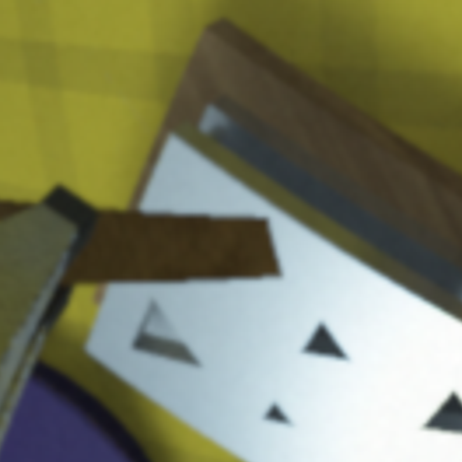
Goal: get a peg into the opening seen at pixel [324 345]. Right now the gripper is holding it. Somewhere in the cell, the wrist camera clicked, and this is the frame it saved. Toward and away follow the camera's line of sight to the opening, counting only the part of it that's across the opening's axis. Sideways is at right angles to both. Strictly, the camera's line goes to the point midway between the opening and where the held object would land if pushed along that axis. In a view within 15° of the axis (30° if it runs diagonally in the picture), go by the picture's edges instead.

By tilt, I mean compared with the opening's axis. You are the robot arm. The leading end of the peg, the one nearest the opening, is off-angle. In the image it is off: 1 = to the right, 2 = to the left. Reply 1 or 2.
1

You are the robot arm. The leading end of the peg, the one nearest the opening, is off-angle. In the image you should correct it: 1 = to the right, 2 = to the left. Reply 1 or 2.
2

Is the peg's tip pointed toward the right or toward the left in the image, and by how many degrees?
Toward the right, 30°

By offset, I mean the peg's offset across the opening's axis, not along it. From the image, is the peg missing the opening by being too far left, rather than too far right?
Yes

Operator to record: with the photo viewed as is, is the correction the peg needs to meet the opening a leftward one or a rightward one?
Rightward

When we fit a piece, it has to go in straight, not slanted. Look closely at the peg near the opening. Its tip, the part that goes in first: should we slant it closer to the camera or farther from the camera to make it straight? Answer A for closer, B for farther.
A

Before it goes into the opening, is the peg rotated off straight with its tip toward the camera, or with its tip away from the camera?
It's rotated with its tip away from the camera.

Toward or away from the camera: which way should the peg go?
Away from the camera

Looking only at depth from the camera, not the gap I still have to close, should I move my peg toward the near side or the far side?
Toward the far side.
